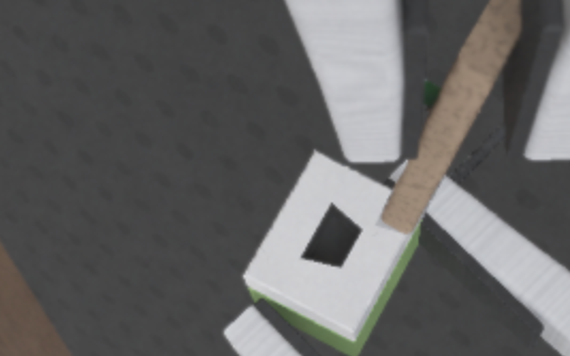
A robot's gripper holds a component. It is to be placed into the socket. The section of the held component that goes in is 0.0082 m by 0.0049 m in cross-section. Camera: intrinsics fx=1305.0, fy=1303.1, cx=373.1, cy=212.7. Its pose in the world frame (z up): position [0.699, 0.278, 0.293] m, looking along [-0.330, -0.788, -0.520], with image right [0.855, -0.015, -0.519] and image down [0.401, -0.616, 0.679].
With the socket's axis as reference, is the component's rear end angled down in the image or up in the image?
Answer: up
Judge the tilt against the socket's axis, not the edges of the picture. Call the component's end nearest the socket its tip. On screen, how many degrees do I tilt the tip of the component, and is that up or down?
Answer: 6°, up
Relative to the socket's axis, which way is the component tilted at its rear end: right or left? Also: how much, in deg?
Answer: right, 10 deg
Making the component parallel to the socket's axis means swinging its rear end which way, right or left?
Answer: left
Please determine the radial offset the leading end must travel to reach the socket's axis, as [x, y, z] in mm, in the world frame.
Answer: [-10.7, 1.5, 2.3]
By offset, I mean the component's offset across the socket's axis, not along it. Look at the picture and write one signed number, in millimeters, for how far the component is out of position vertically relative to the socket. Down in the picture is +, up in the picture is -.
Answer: +3.8 mm
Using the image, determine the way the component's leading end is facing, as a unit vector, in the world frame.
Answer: [-0.29, -0.95, -0.13]
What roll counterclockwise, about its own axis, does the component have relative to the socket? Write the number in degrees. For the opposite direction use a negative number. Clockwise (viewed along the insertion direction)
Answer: 0
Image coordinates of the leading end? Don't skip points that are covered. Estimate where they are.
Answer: (404, 211)
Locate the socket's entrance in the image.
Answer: (333, 239)
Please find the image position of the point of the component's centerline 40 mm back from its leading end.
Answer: (478, 65)
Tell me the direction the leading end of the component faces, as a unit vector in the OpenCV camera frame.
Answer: [-0.17, 0.38, 0.91]
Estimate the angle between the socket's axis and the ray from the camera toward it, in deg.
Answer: 16 deg
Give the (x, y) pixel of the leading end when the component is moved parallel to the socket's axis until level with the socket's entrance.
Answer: (401, 263)
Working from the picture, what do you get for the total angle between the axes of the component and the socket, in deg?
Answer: 12 deg
